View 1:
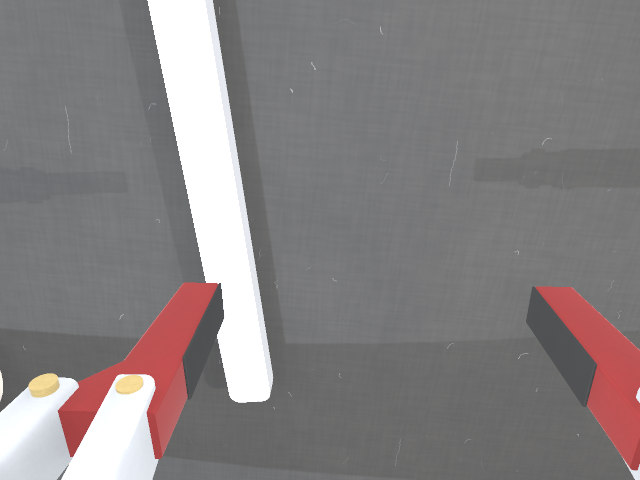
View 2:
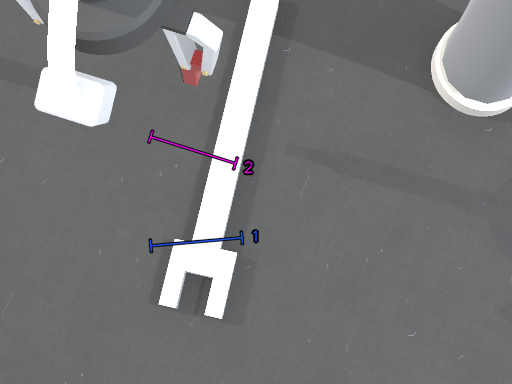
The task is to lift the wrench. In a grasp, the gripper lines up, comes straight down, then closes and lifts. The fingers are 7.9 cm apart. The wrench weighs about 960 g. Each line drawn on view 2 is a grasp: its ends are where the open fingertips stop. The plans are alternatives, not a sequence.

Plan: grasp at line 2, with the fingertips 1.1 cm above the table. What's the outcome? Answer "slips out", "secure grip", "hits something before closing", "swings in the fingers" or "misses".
hits something before closing

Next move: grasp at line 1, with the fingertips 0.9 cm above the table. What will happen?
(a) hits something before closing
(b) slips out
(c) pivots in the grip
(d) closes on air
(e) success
c
